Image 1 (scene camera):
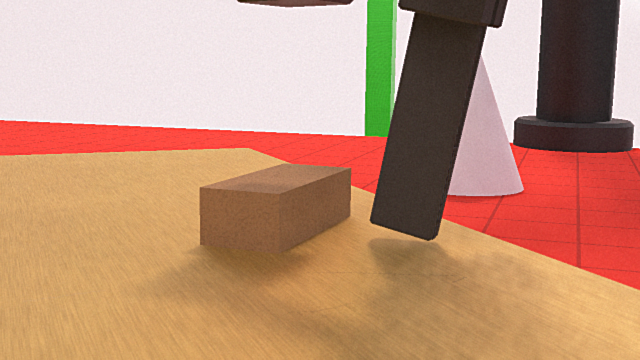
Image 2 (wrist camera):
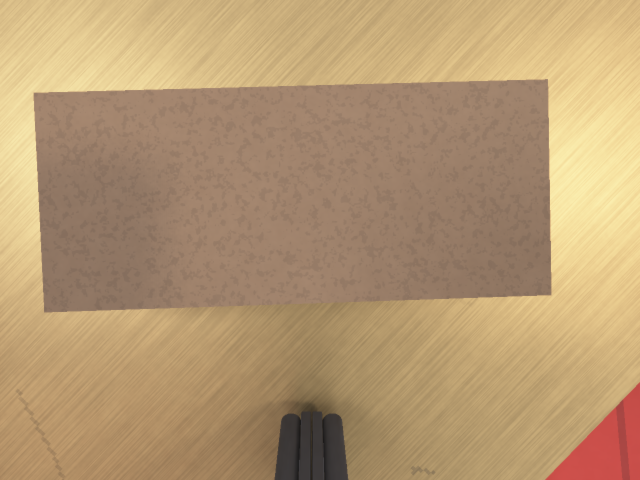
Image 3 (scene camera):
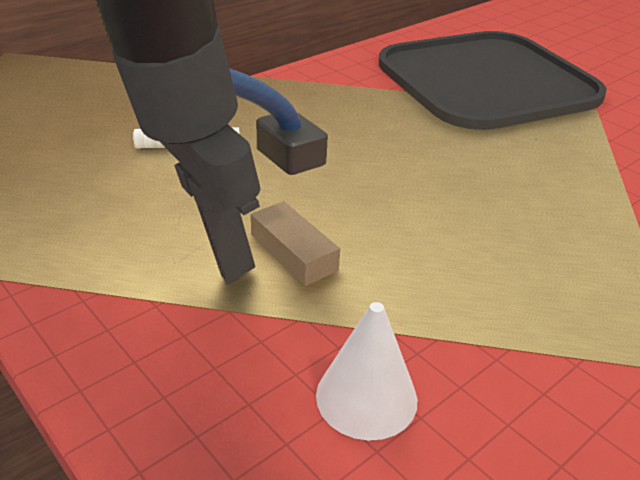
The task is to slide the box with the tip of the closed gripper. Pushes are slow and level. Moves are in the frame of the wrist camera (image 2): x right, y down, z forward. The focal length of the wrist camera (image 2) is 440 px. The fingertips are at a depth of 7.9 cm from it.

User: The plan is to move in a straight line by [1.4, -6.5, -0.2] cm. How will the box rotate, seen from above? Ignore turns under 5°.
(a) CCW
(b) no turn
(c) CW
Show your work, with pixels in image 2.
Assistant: The push goes from [311, 469] to [391, 106].
In image 2, it goes mostly up.
The center of mass is at [298, 200].
The push's line passes right of the center of mass.
Pushing up, right of the center of mass, turns it counterclockwise.
Answer: a

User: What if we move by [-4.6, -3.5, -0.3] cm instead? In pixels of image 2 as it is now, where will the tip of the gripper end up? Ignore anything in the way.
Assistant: [47, 275]
